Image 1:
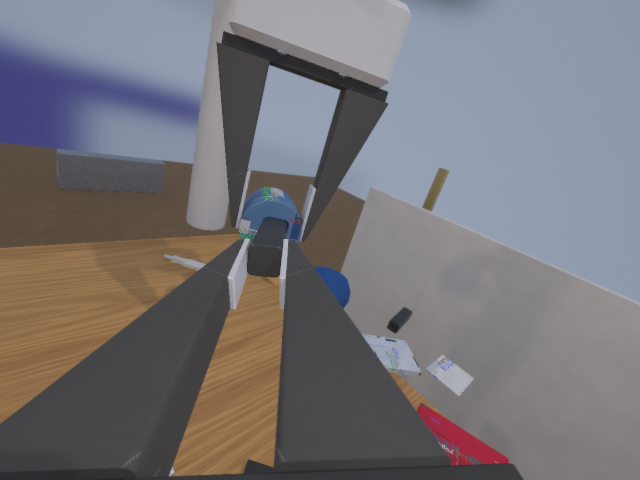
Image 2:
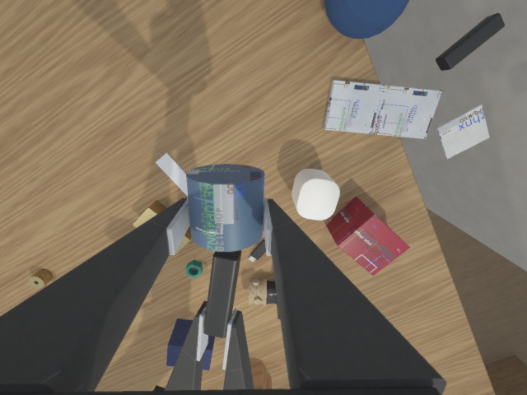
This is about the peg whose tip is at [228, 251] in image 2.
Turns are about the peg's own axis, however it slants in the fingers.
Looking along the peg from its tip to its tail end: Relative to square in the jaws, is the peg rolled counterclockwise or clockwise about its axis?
Counterclockwise
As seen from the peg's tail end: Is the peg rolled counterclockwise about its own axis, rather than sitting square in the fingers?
No
